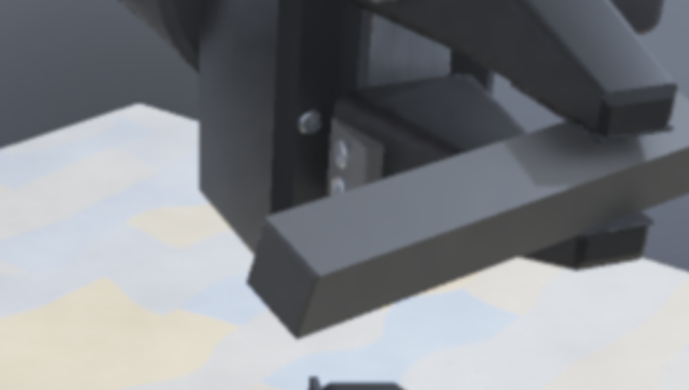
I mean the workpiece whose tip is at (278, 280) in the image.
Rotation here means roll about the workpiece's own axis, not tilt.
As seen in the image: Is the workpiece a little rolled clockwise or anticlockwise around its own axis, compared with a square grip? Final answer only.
clockwise
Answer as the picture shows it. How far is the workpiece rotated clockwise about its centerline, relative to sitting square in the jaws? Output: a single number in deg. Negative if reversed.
19
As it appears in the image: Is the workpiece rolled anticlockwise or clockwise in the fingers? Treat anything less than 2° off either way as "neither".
clockwise
